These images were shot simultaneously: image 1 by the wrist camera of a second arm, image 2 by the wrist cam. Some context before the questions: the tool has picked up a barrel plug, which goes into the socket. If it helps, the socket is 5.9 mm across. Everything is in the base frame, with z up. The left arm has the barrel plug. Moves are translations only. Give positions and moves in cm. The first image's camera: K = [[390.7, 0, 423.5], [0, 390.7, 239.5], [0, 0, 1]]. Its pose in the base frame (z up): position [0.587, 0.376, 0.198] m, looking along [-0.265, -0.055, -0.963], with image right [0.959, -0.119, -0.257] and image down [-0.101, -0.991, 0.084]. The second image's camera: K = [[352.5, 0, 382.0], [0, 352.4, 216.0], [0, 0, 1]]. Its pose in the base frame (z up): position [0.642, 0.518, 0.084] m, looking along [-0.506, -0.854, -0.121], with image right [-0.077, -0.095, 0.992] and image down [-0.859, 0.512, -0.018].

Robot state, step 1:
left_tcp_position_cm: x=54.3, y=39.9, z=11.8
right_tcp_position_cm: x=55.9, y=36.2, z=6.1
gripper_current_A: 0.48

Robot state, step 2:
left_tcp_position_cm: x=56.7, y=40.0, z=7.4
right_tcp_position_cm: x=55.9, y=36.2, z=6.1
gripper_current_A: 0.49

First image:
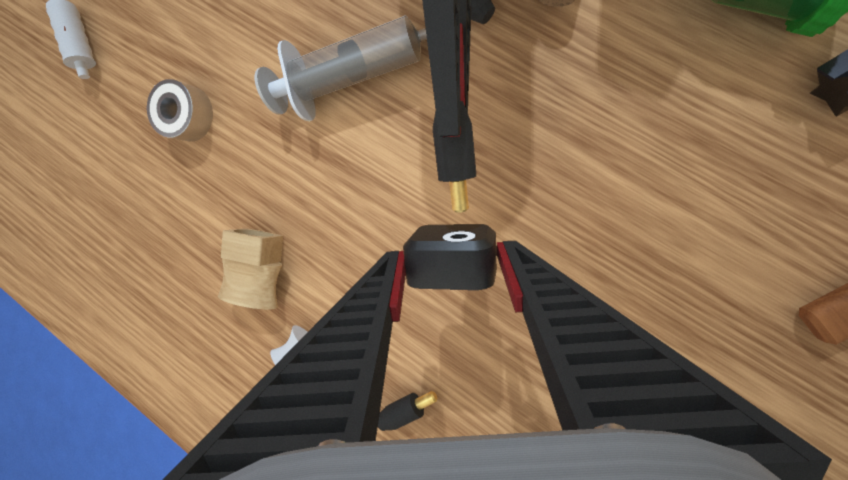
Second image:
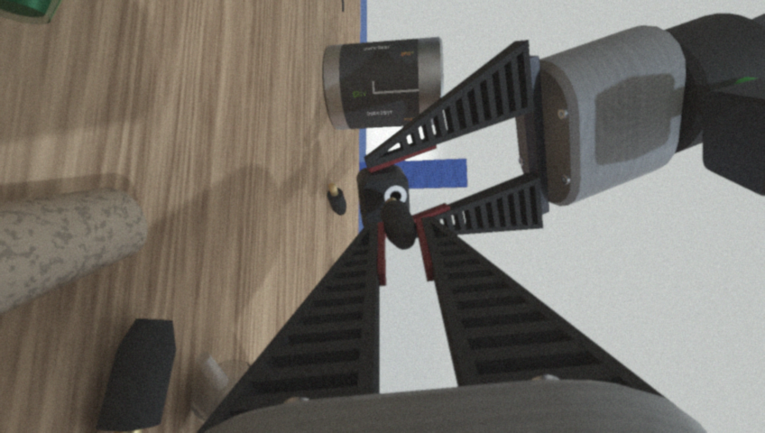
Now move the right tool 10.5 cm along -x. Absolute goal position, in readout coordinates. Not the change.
x=45.4, y=36.2, z=6.1
